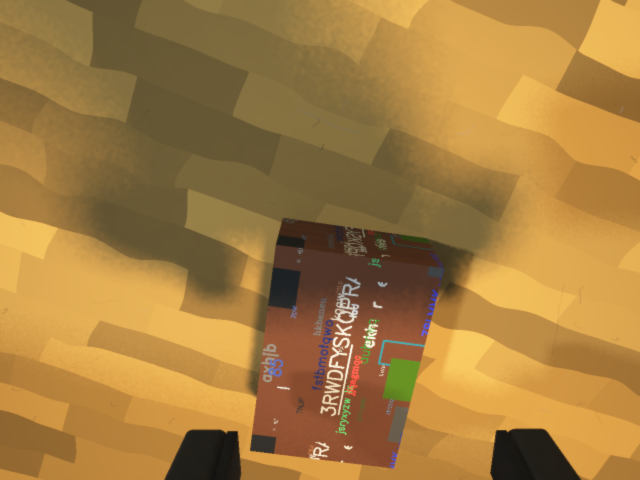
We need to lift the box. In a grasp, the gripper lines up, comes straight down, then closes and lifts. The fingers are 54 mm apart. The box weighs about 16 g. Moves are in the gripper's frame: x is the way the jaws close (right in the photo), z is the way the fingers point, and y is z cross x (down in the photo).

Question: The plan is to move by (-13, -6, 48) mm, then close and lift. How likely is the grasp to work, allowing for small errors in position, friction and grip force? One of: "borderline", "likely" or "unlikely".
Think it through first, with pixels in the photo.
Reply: Open fingertips: (220, 319) and (399, 318)
Their height above the table: 7 mm
Way in: a finger hits the box at (416, 328).
Answer: unlikely
